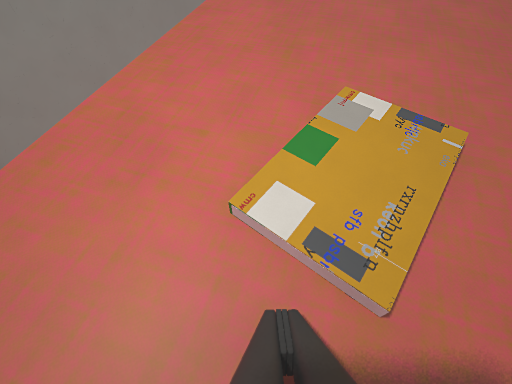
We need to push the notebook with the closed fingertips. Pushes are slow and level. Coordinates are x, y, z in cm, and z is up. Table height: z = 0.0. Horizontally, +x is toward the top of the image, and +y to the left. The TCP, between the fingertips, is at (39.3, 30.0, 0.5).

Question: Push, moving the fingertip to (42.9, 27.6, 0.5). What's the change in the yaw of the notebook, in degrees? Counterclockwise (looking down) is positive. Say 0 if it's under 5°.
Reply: 0
